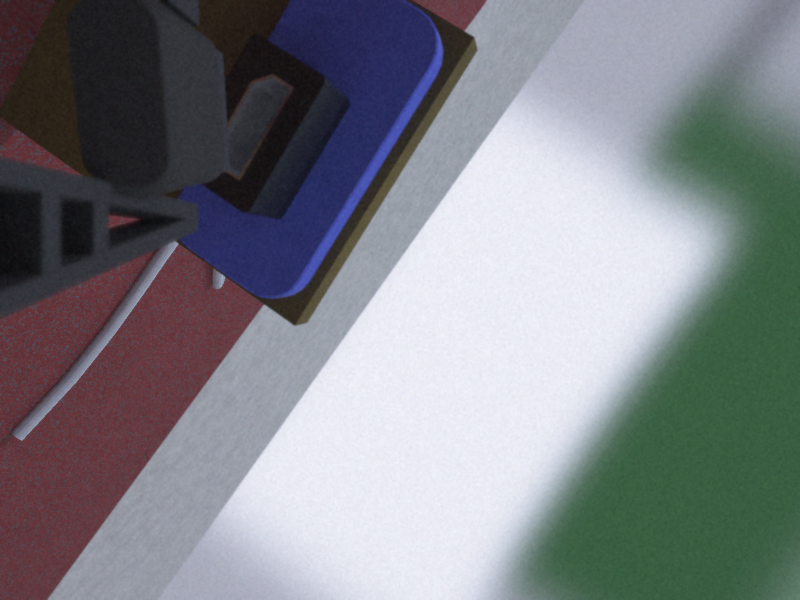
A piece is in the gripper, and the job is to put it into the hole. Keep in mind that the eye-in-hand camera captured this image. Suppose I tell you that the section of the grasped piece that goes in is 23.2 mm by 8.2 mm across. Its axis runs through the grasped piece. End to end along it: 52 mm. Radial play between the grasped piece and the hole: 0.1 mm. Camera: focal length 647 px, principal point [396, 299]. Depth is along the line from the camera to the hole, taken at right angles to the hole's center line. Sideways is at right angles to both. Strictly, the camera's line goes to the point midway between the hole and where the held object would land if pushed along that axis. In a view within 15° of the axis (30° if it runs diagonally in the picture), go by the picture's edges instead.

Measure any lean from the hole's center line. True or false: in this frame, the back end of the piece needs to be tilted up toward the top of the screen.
True
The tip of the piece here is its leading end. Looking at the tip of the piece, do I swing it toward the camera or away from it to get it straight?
Toward
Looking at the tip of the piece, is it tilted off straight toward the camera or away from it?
Away
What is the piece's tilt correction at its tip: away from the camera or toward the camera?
The tip needs 19.3° toward the camera.
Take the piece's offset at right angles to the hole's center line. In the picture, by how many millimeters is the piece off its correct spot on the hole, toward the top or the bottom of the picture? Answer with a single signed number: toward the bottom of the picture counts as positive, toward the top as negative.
+2.2 mm
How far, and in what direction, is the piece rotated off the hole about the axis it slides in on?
32.8 degrees counterclockwise
